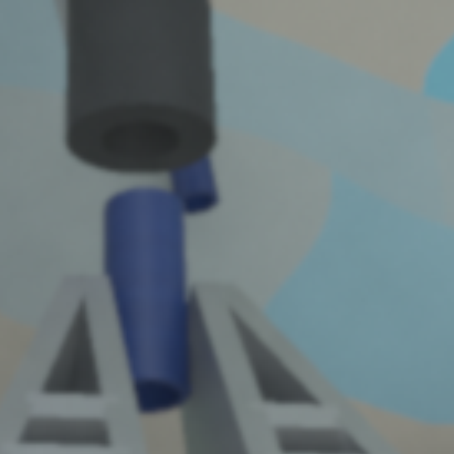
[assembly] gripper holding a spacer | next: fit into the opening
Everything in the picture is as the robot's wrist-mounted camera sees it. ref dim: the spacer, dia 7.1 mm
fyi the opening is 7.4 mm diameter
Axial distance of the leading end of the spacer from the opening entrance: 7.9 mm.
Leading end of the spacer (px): (143, 208)
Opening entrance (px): (141, 140)
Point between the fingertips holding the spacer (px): (142, 325)
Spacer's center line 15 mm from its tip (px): (147, 368)
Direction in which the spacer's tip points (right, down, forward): [-0.01, -0.75, 0.66]
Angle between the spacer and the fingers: 26 degrees
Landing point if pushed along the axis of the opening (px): (142, 128)
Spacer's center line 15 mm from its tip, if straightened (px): (147, 376)
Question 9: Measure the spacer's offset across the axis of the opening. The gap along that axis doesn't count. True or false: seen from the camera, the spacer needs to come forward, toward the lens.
False
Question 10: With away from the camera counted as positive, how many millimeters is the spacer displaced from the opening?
-2.3 mm
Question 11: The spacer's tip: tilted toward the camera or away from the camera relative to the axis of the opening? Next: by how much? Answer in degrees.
Away, 6 degrees
